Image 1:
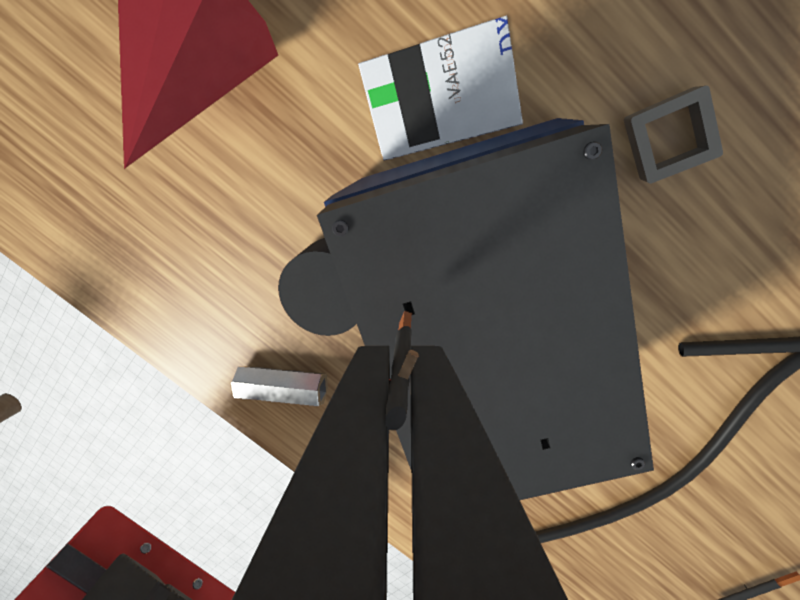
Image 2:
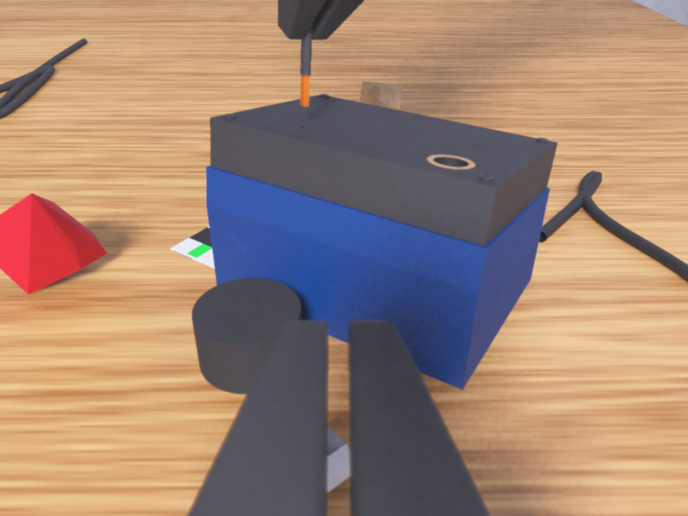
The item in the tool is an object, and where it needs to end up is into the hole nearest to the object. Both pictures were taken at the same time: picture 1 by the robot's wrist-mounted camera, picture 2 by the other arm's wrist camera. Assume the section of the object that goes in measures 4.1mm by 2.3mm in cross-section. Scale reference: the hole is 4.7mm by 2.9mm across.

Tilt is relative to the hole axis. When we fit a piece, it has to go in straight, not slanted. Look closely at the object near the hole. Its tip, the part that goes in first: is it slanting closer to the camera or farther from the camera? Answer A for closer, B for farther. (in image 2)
B
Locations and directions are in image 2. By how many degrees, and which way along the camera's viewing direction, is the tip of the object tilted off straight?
2° away from the camera
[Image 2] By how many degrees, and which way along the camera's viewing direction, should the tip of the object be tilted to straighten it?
2° toward the camera
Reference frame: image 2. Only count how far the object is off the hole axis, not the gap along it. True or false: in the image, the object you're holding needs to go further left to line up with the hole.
False
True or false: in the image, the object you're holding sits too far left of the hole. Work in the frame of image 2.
True
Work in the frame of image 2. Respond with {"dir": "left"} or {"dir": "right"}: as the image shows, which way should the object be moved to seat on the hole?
{"dir": "right"}
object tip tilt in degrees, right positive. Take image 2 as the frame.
2
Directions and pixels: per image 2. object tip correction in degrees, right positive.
-2
